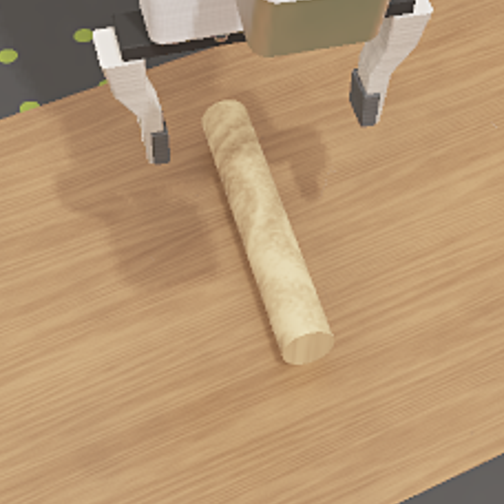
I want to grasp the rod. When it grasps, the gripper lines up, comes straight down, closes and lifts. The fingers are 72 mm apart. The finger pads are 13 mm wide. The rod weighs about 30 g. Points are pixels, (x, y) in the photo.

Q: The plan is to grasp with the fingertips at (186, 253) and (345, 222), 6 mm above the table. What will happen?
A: It's held firmly, and lifts cleanly.
